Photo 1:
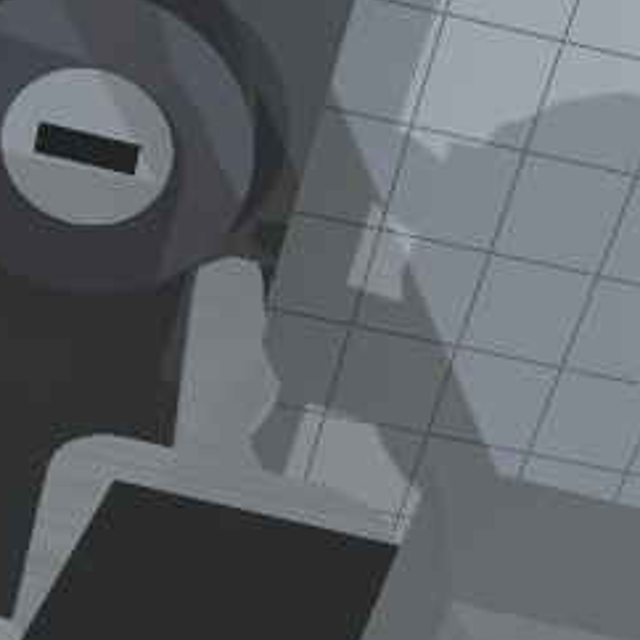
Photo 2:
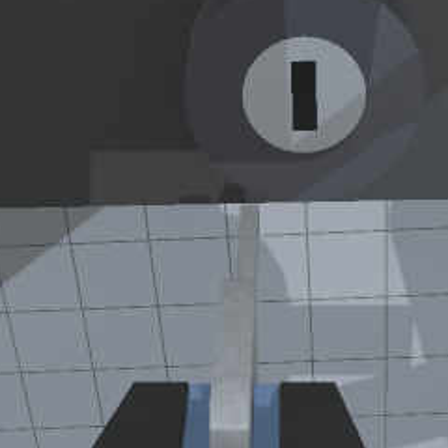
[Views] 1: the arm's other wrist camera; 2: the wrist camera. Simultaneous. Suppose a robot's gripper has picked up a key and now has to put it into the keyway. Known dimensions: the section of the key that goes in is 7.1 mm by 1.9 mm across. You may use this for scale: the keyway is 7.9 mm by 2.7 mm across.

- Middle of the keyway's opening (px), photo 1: (87,148)
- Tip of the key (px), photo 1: (242,269)
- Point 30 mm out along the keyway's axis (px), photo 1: (40,360)
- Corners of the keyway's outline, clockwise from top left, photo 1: (39,120), (141,145), (134,175), (33,151)
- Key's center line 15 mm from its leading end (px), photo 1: (233,373)
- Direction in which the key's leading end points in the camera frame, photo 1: [0.01, -0.59, 0.81]
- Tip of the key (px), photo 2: (250,219)
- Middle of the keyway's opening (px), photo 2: (304,96)
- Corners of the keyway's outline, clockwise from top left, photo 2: (291,61), (316,60), (317,130), (292,130)
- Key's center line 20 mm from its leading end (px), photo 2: (244,318)
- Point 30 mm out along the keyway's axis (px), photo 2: (309,241)
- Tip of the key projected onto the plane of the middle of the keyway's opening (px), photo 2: (251,211)
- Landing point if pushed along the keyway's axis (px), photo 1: (242,257)
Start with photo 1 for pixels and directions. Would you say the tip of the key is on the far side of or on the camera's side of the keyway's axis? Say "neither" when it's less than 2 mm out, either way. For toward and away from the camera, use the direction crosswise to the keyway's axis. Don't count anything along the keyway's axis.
Far side
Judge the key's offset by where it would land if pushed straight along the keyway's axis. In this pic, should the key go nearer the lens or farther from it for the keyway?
Nearer
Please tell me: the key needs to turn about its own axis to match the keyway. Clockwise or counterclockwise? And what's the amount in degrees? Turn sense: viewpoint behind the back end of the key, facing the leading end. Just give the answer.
1° counterclockwise
